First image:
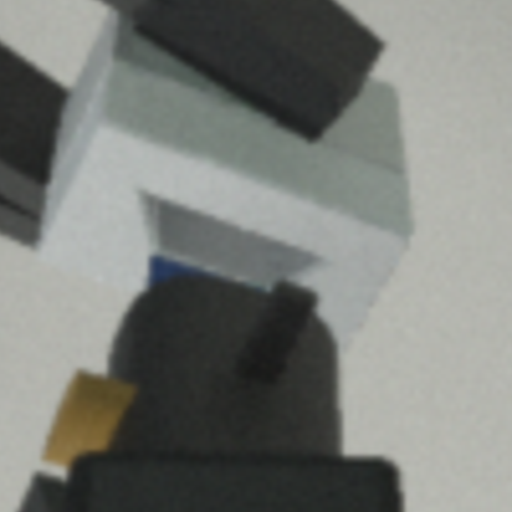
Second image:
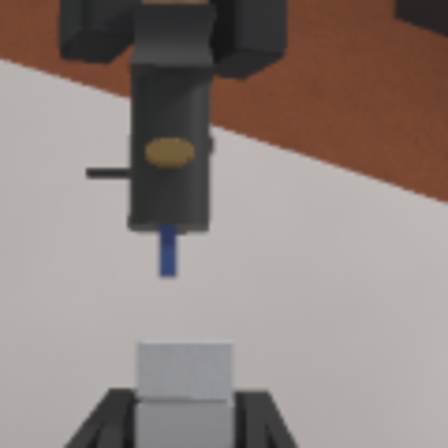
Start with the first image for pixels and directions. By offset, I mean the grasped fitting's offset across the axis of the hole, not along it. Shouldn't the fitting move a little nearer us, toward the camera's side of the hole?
No
